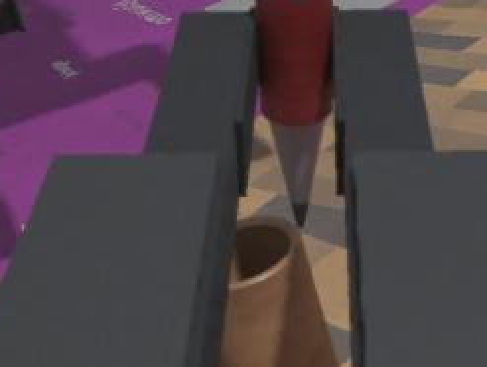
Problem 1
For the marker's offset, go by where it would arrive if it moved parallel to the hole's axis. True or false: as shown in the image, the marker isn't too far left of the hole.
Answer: True
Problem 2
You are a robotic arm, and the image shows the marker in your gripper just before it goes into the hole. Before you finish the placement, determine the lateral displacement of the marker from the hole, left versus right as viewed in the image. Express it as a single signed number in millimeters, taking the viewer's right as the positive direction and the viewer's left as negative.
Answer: +13.8 mm
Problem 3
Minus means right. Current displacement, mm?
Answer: -13.8 mm
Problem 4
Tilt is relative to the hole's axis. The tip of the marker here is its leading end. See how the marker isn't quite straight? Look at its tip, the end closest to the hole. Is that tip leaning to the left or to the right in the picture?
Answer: Left
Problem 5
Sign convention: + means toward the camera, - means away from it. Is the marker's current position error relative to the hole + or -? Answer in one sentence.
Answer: The error is +.
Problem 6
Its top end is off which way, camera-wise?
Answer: Toward the camera.
